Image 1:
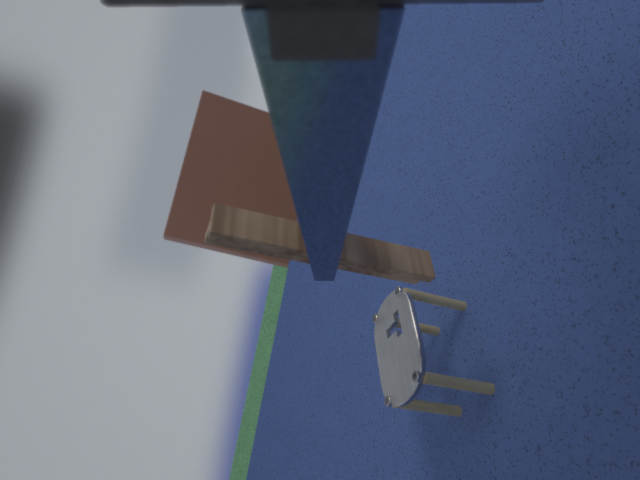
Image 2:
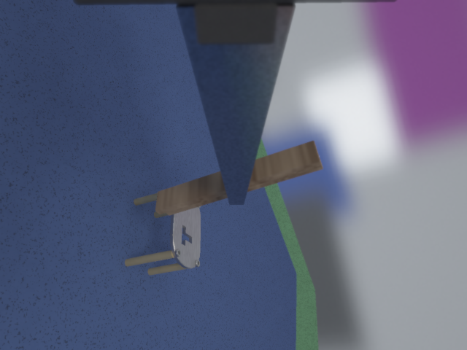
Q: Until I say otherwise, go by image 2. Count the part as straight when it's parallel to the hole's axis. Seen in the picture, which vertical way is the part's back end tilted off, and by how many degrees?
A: Up, 3.0°
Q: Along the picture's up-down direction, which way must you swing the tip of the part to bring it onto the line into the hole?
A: Upward
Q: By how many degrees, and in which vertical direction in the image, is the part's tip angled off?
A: 3.0° down
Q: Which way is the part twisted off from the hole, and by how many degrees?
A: Clockwise, 6.5°
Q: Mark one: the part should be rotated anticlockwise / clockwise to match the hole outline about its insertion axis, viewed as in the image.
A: anticlockwise
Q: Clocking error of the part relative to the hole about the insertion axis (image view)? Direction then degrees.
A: CW 6.5 deg
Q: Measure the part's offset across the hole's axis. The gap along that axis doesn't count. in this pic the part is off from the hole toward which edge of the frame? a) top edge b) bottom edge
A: a
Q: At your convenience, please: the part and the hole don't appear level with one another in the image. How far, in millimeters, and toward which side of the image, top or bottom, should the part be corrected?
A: Toward the bottom, 21 mm
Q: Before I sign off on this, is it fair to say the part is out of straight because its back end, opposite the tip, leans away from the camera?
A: Yes
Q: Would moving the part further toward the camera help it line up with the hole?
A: No
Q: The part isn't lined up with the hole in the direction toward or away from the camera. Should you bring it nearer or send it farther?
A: Farther
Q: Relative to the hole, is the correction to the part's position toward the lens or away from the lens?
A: Away from the lens
